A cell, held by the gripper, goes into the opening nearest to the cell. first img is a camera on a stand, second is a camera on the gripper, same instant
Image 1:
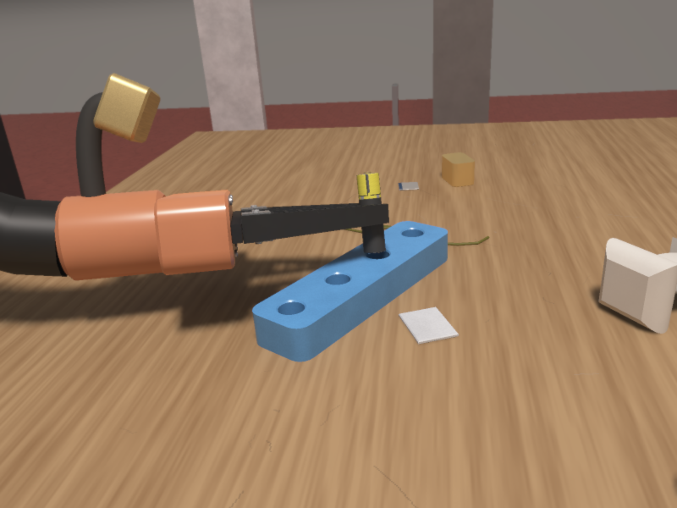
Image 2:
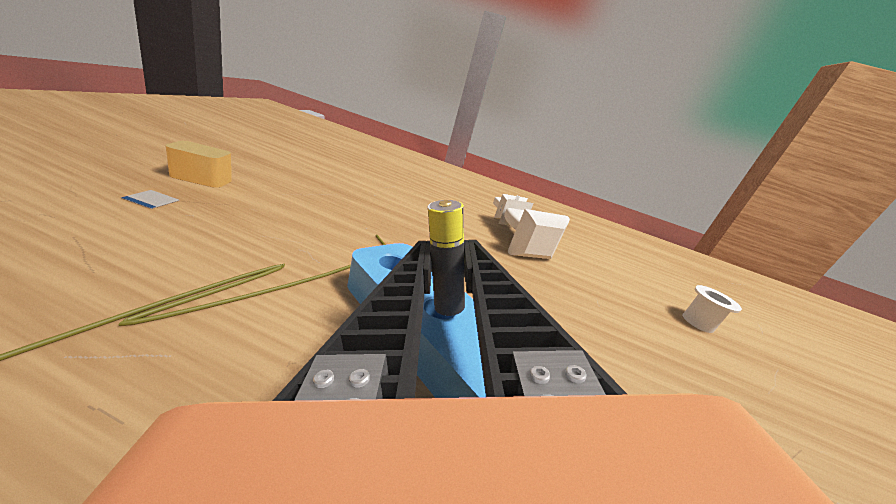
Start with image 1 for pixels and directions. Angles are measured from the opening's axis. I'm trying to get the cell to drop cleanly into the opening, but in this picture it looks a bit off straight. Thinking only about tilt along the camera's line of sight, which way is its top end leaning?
Away from the camera

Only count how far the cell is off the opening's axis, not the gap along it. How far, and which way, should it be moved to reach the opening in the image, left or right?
1.9 mm right

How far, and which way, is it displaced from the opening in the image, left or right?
1.9 mm left

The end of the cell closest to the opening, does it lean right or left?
It leans right.

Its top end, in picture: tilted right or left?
left

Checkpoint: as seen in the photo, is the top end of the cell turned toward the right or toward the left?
left

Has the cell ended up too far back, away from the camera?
No

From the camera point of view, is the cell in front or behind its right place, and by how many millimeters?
In front, 4.4 mm
